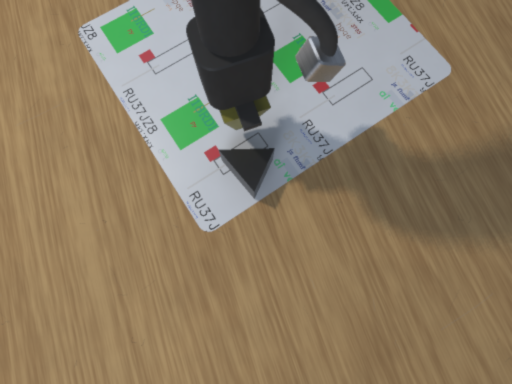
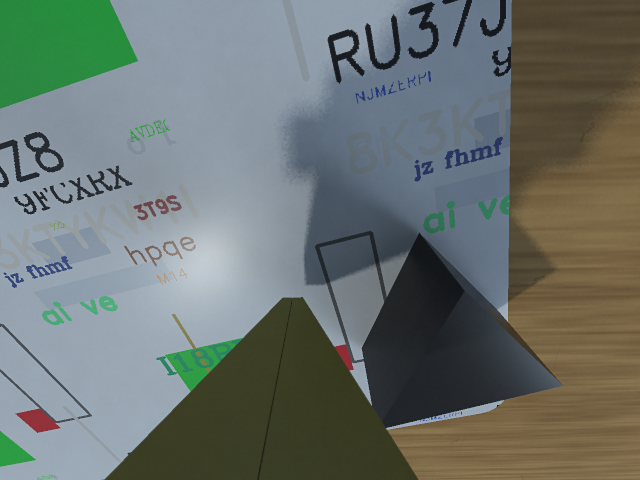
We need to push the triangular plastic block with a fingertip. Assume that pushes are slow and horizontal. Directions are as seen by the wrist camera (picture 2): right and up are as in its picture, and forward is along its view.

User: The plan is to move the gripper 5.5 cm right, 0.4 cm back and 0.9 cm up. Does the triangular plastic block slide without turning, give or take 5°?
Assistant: No
